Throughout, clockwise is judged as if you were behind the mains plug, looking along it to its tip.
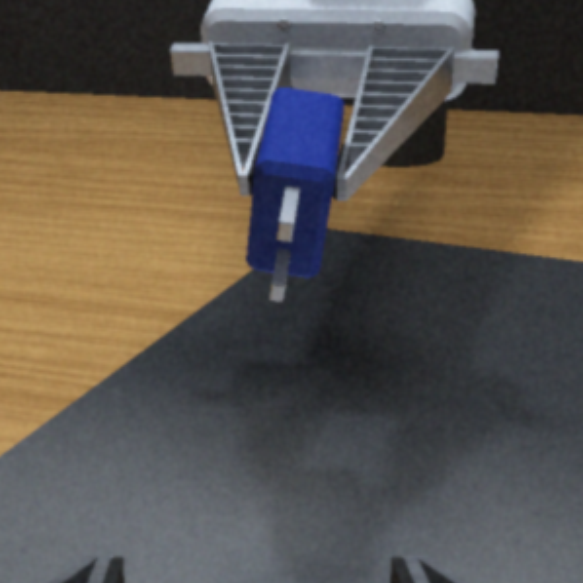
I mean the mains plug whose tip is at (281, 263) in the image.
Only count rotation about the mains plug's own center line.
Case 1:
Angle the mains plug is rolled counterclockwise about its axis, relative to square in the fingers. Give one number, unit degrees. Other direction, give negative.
9
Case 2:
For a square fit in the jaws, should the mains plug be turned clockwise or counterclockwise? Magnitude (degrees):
9 degrees clockwise
